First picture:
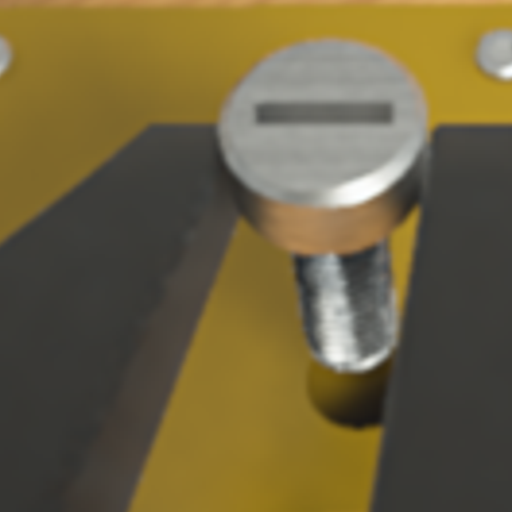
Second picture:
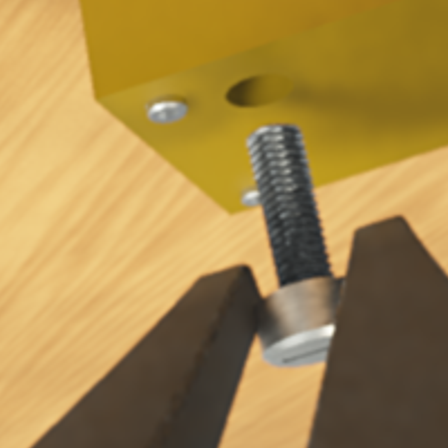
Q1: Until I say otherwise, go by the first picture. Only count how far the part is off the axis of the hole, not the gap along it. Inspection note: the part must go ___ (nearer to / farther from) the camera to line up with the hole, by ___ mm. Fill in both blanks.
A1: Nearer to, 0.6 mm

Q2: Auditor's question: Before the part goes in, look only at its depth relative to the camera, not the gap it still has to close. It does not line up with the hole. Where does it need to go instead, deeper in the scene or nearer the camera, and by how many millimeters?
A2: Nearer the camera, 0.6 mm
